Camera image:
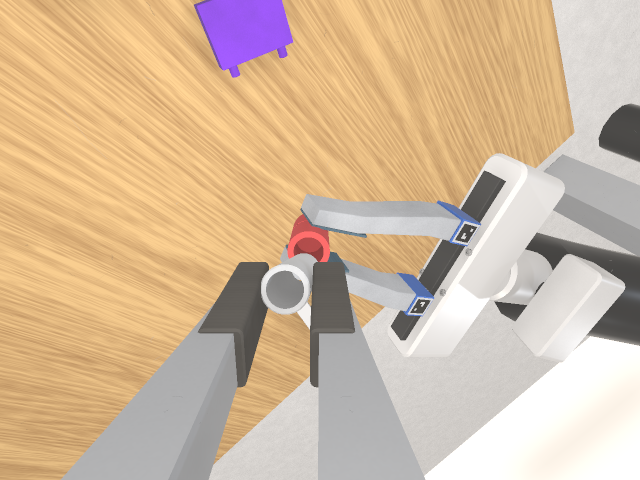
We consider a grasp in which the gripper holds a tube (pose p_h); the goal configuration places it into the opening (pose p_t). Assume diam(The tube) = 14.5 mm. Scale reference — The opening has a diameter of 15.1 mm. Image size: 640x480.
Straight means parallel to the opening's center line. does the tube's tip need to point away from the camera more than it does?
no

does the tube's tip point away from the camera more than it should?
yes

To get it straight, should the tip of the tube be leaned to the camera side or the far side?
Lean it 16° to the camera side.

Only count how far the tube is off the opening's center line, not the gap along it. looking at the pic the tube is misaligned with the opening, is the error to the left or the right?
to the left

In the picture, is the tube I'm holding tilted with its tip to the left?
No

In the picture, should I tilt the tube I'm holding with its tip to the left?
Yes

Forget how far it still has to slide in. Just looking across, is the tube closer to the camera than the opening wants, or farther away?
farther away

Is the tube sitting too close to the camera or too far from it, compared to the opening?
Too far

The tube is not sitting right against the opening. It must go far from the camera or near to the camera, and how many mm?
Near to the camera, by 2.1 mm.
